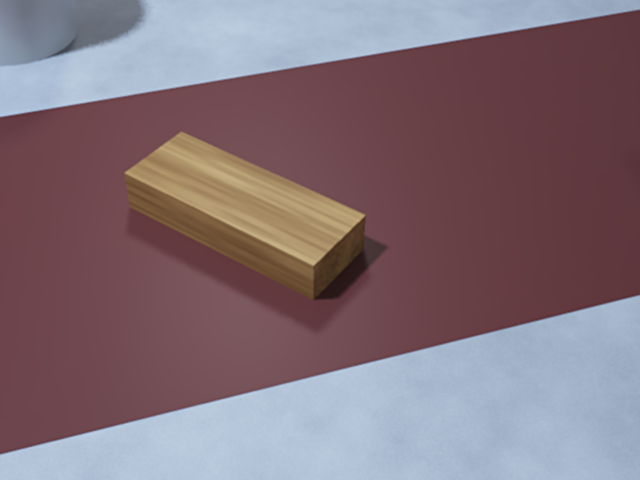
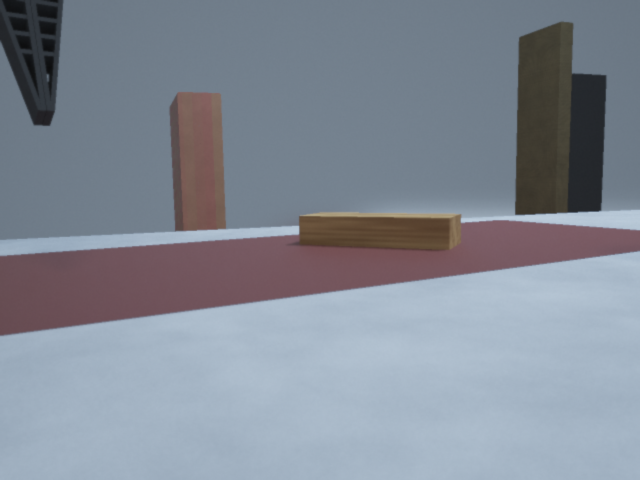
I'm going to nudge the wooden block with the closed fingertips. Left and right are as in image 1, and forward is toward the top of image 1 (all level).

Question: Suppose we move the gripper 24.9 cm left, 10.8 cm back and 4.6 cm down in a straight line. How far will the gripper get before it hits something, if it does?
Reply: All the way
